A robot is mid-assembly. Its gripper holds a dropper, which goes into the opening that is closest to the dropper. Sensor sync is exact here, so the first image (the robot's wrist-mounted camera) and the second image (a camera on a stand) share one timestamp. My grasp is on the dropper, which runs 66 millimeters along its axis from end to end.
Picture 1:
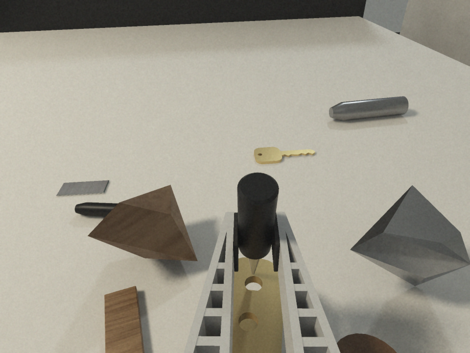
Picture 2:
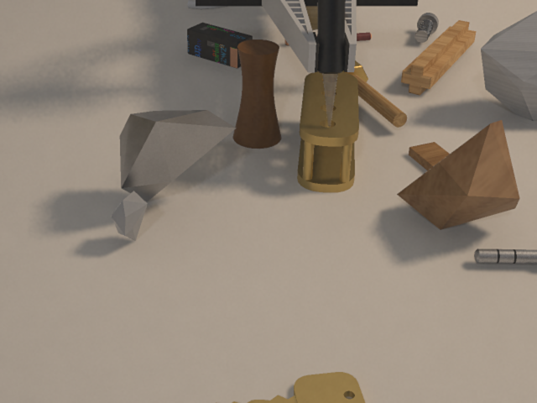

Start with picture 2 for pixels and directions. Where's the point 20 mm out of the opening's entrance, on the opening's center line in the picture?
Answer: [330, 87]
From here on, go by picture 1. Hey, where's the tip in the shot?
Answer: [253, 273]
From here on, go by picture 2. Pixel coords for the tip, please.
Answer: [329, 125]
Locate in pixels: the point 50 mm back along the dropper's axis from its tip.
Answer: [331, 24]
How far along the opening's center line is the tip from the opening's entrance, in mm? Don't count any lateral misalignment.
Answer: 1 mm
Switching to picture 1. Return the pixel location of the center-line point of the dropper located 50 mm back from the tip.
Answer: [256, 214]
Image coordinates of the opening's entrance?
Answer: [253, 283]
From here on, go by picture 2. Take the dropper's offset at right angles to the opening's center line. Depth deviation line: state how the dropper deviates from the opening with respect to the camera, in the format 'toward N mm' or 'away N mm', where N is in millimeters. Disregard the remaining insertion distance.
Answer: toward 5 mm
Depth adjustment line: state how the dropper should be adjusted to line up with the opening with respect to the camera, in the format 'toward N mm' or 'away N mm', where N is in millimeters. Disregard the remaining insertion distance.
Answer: away 5 mm
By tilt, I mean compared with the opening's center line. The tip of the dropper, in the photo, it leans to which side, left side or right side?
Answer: right
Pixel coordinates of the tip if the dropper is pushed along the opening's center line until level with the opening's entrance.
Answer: [329, 128]
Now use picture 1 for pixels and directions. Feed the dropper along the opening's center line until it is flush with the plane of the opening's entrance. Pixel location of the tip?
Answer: [253, 274]
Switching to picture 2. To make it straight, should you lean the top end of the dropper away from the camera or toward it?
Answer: toward
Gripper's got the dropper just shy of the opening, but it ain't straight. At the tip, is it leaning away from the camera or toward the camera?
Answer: Toward
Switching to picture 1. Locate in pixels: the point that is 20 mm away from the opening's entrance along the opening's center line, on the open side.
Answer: [254, 254]
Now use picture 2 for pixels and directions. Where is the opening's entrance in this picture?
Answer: [327, 123]
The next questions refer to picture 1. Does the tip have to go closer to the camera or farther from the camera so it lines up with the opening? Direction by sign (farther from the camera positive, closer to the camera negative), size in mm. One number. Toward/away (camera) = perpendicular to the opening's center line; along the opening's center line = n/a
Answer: -5
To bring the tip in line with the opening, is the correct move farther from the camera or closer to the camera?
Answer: Closer
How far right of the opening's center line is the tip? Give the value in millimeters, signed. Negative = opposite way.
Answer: 0
